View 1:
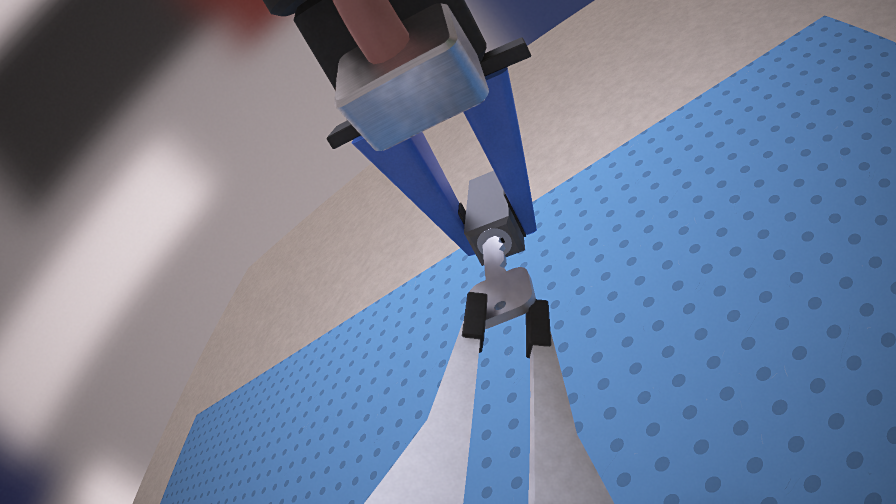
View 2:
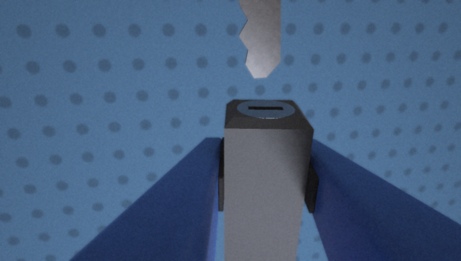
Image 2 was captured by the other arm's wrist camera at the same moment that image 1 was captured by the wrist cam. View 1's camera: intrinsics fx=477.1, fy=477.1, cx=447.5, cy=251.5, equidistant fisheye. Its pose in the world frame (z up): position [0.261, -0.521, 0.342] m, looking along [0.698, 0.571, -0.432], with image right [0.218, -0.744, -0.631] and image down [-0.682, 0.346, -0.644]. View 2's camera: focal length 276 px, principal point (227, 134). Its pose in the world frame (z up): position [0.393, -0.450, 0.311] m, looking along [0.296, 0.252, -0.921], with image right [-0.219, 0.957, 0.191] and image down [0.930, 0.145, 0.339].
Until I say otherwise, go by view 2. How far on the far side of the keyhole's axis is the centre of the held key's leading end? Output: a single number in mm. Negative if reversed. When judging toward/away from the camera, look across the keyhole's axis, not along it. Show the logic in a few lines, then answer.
View 2: tip at (259, 76), keyhole at (265, 108)
View 1: tip at (493, 239), keyhole at (494, 243)
Let g be the gap along the axis, d the offset away from view 2's camera, and s the offset to the right in view 2
s ≈ -1.8 mm
In view 2 it looks 6.7 mm out along the axis: 0.95 g + 0.32 d = 6.7
In view 1 it looks -1.5 mm out along the axis: 0.53 g + 0.81 d + 0.25 s = -1.5
Solving: g = 9.6 mm, d = -7.6 mm
Answer: -7.6
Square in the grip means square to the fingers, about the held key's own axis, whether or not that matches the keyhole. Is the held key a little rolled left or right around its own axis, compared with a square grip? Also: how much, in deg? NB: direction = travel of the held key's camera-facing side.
31 deg right
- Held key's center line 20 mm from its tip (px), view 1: (496, 266)
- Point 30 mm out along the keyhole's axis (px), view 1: (494, 286)
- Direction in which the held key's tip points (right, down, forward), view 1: [0.02, -0.49, 0.87]
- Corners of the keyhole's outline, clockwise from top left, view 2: (248, 106), (282, 106), (283, 110), (248, 109)
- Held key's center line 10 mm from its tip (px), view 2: (258, 26)
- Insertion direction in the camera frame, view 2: [0.00, 0.91, 0.41]
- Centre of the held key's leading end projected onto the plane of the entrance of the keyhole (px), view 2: (257, 118)
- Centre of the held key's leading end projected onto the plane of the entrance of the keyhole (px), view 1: (493, 227)
